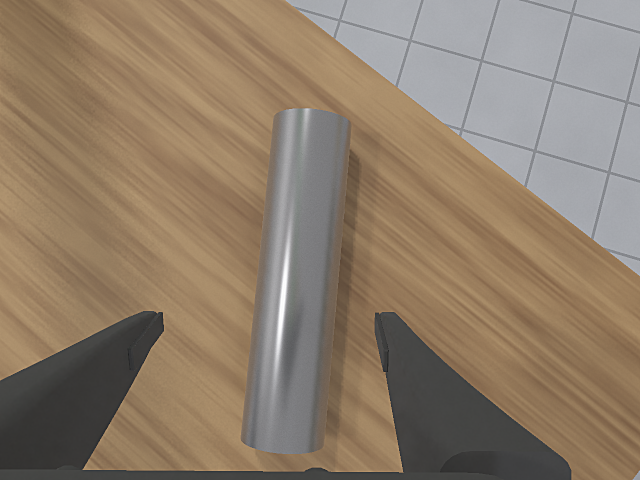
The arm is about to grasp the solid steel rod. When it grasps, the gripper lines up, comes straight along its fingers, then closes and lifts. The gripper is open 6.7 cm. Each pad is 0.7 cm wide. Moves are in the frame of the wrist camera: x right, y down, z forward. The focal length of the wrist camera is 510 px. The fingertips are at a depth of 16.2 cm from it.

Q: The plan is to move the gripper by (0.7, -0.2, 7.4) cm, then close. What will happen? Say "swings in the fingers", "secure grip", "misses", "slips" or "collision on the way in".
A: slips
